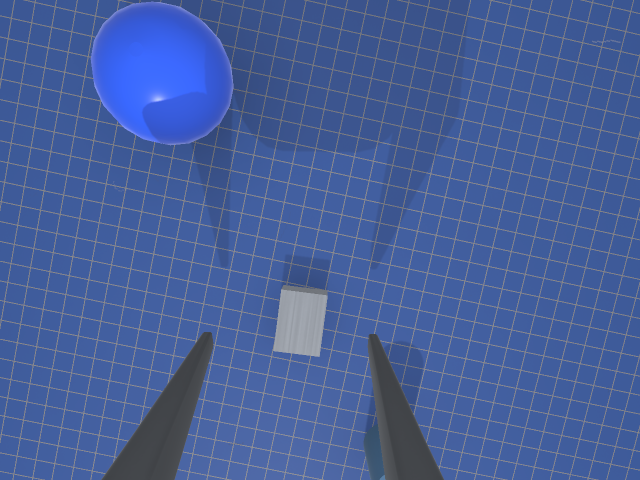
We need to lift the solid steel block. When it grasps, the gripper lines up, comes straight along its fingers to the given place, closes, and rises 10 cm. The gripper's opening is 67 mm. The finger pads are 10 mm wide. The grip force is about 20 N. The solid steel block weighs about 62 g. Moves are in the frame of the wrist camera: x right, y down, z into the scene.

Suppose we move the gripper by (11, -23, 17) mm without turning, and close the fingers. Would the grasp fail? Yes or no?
Yes
